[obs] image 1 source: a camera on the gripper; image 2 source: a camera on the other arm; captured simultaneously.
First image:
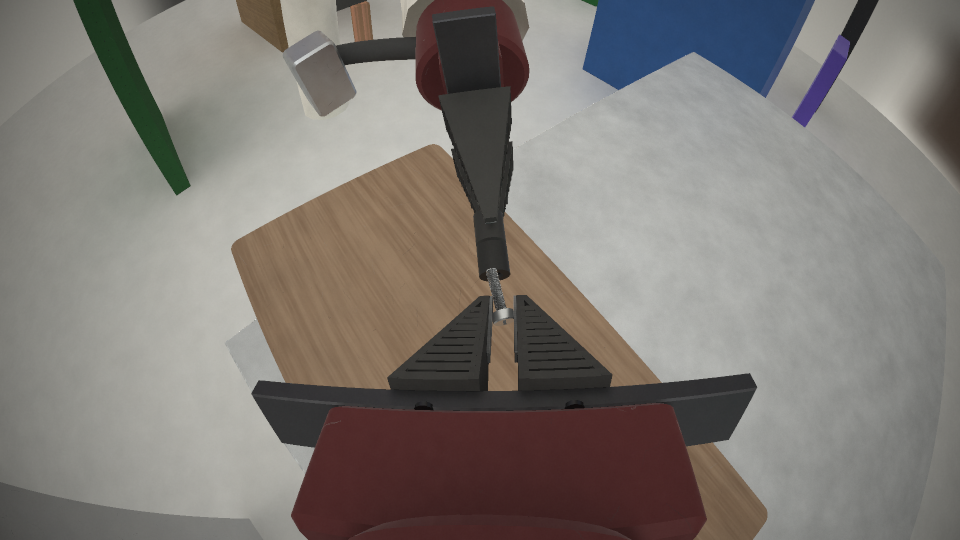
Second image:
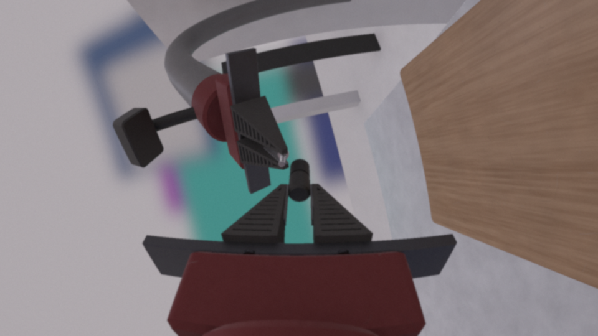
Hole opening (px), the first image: [494, 275]
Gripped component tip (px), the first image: [491, 270]
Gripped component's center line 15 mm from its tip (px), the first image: [501, 310]
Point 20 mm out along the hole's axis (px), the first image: [500, 327]
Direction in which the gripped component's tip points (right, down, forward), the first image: [-0.22, -0.89, 0.41]
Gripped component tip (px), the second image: [281, 164]
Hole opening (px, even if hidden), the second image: [299, 167]
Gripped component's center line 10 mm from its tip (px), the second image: [282, 157]
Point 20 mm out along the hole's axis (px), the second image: [300, 151]
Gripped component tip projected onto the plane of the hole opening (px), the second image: [281, 166]
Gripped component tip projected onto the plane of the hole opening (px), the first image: [490, 264]
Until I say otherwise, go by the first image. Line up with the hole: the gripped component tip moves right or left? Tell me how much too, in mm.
Right, 1 mm
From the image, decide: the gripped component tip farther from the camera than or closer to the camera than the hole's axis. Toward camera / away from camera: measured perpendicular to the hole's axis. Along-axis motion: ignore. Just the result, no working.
Closer
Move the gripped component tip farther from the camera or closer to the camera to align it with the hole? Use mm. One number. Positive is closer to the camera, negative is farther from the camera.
-11
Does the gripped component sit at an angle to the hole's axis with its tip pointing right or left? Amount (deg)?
Left, 8°
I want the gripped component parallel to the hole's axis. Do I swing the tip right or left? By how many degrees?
Right, 8°
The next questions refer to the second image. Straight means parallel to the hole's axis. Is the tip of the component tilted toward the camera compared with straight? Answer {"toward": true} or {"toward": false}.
{"toward": true}
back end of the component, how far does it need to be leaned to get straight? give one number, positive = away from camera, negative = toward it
-8°
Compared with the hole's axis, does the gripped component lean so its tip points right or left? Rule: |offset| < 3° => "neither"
neither
